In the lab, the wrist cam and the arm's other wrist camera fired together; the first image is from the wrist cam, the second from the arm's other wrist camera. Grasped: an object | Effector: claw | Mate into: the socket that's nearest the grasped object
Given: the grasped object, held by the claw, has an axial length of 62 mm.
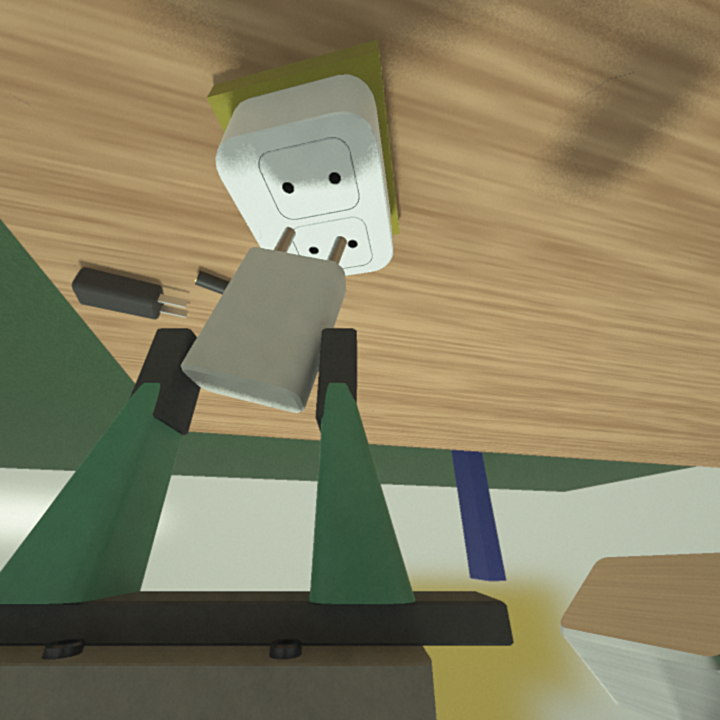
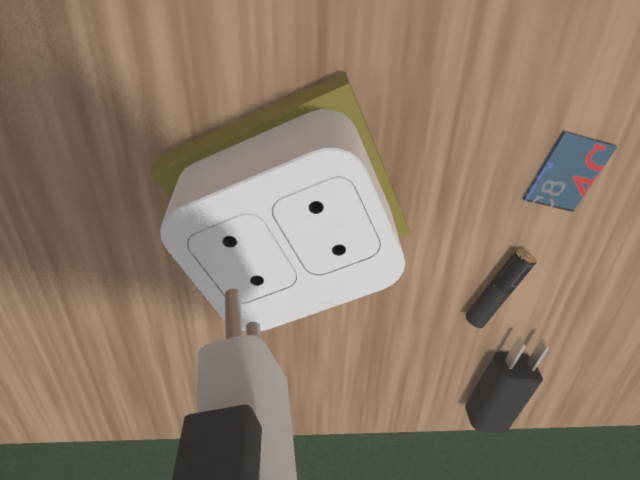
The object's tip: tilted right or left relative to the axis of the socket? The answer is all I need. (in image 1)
Right
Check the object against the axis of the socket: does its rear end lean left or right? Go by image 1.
Left
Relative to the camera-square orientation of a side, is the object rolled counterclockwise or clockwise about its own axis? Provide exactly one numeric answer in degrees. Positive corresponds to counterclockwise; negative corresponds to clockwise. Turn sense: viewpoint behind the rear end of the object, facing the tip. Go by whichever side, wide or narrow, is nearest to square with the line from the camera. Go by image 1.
26.2
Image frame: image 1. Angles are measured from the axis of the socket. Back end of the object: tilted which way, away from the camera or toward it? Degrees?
Away from the camera, 5.8°
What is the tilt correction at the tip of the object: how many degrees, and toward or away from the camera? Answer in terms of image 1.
5.8° away from the camera
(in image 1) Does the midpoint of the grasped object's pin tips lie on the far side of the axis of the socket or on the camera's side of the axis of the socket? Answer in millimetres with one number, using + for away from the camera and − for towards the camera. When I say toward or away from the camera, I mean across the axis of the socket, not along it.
2.3
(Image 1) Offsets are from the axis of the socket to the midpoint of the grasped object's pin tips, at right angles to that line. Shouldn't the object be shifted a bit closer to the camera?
Yes
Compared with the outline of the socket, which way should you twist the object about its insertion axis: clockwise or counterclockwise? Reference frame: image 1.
Twist it counterclockwise.
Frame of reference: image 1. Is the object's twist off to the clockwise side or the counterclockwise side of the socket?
clockwise
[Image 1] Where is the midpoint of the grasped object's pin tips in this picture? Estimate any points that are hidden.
[315, 235]
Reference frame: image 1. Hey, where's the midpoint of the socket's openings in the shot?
[311, 183]
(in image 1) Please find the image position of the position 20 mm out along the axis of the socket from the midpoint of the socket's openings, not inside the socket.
[306, 215]
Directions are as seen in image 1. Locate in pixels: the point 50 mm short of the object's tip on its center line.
[260, 354]
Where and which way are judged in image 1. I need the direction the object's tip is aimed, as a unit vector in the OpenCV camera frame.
[0.25, -0.85, 0.46]
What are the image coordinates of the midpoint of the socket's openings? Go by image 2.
[243, 261]
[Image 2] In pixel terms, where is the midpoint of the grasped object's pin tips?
[243, 308]
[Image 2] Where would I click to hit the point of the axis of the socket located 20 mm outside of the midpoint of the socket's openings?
[238, 302]
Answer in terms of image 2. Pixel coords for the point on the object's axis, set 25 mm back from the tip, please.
[246, 390]
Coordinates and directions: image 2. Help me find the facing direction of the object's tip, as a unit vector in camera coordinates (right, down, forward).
[-0.14, -0.76, 0.64]
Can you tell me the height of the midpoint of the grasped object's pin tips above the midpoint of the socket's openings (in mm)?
26.7 mm
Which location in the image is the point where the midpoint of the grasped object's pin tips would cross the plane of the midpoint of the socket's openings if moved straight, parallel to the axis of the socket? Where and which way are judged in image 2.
[249, 252]
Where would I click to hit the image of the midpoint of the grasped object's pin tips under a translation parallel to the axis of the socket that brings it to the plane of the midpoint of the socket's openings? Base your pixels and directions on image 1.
[320, 191]
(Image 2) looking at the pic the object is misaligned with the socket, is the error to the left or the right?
to the right
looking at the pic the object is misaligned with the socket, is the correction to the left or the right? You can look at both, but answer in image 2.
to the left
